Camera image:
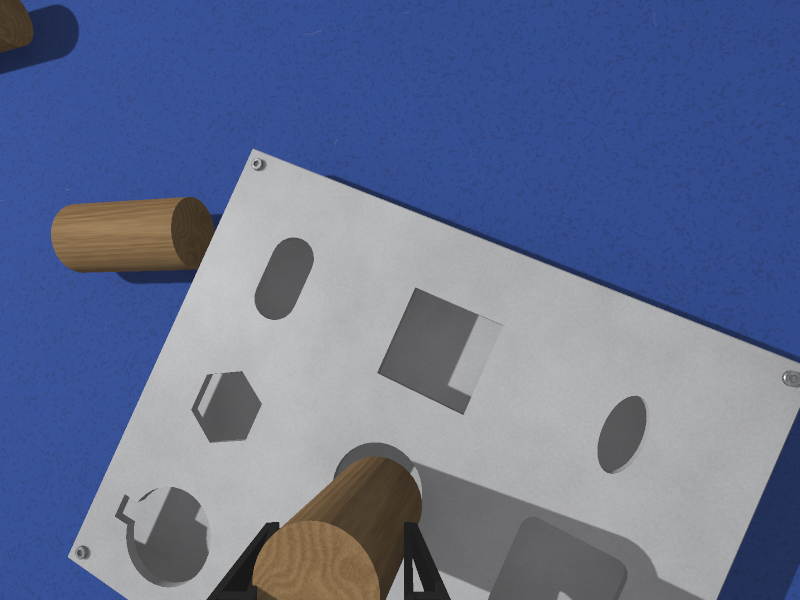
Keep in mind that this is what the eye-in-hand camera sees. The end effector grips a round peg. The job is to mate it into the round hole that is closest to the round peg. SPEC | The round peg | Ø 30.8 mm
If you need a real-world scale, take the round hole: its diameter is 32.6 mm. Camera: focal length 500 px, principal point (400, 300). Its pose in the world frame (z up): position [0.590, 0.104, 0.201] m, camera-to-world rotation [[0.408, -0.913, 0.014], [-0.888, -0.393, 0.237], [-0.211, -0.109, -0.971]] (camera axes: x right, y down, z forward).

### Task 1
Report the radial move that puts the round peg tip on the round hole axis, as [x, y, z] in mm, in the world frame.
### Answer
[1.7, 2.7, 0.0]
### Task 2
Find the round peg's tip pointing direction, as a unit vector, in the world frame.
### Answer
[0.05, 0.03, -1.00]
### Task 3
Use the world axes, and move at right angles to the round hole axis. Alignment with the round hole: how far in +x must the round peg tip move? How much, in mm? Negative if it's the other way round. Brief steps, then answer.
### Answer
Move right ≈ -1.8 mm, along [0.42, -0.91, 0.00]
Move down in the image ≈ -2.7 mm, along [-0.91, -0.42, 0.00]
x: -1.8 × 0.42 + -2.7 × -0.91 = 1.7 mm
Answer: 1.7
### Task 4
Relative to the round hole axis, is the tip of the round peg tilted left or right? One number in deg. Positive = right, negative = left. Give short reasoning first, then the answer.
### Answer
Tip at (377, 502)
50 mm back along its center line: (325, 574)
If it were straight, that would be at (324, 561)
The difference has a component of 1.3 px right
At about 3.93 px/mm, that's 1.3 / 3.93 = 0.3 mm
Its tail end leans asin(0.3 / 50) = 0° that way
Answer: 0
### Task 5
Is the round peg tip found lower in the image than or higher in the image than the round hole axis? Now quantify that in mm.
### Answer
lower, 2.7 mm
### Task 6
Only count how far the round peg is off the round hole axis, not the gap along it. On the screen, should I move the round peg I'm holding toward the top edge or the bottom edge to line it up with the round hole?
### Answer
top
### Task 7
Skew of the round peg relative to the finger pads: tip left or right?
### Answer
right
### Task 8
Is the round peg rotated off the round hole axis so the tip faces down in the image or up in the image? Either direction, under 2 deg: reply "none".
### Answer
up
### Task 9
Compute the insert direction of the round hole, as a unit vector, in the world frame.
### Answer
[0.00, 0.00, -1.00]
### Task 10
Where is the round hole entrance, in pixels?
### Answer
(376, 489)
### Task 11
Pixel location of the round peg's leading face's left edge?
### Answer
(334, 499)
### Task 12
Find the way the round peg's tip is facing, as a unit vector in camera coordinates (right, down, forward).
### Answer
[0.20, 0.05, 0.98]
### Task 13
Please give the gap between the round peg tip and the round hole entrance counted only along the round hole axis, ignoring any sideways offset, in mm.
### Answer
5.4 mm
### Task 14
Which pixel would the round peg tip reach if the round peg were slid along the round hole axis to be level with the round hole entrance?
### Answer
(381, 498)
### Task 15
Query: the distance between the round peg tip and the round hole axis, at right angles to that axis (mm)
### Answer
3.2 mm
